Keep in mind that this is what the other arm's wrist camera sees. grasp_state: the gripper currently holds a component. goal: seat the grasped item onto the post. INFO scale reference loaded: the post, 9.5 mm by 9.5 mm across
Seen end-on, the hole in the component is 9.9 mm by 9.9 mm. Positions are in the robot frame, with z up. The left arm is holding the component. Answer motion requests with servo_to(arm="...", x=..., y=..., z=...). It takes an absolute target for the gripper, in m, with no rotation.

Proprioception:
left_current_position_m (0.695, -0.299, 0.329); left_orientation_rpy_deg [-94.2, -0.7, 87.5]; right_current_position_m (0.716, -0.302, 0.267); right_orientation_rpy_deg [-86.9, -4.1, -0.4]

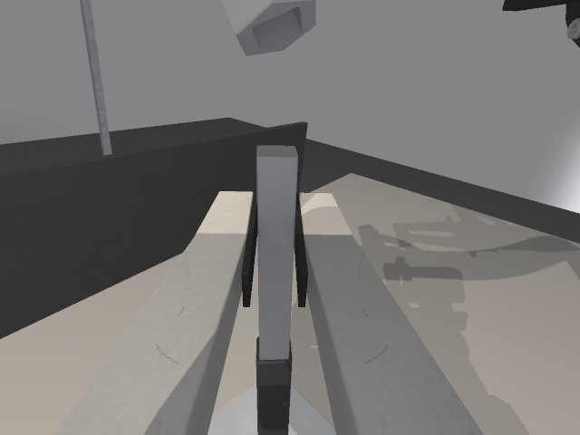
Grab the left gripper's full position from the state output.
(0.695, -0.299, 0.329)
